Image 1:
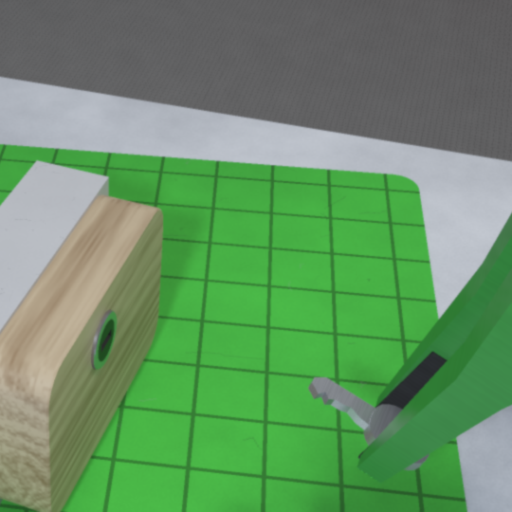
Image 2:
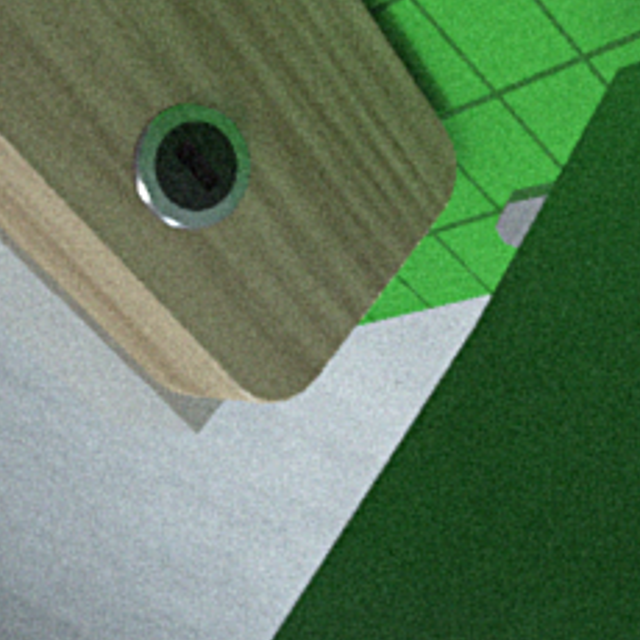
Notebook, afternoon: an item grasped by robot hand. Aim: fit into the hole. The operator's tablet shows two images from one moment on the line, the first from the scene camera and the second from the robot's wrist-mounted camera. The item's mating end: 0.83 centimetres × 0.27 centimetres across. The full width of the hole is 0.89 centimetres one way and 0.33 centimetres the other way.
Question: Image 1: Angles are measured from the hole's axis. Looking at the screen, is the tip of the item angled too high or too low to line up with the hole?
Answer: Too high
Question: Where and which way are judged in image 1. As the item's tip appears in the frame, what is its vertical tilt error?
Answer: Tip tilted up
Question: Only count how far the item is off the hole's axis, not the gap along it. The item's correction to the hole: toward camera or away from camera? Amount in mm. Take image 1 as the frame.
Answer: Away from camera, 10.2 mm.
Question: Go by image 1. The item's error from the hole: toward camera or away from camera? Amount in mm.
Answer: Toward camera, 10.2 mm.
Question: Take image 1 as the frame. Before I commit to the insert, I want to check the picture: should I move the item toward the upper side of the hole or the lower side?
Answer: Move it toward the lower side in the picture.
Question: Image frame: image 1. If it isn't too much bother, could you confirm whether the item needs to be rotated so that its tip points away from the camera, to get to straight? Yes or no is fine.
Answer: Yes
